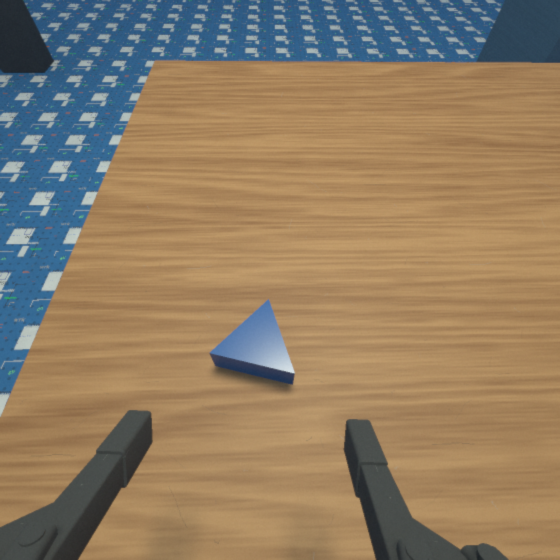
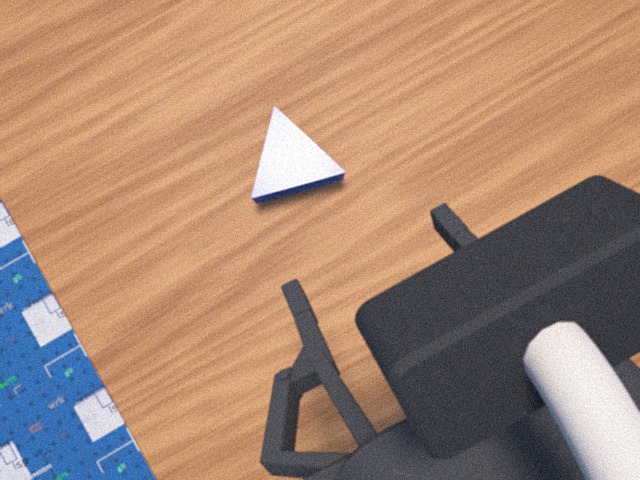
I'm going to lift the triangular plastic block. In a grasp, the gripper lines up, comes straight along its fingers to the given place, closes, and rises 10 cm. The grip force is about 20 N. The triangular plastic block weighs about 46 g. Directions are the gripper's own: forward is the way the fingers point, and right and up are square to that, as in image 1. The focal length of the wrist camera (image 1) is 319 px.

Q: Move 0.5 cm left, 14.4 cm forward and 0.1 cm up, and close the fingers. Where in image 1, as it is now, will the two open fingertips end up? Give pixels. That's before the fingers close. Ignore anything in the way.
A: (219, 310) and (305, 313)

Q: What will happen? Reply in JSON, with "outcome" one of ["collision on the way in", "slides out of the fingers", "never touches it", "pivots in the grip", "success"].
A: {"outcome": "slides out of the fingers"}
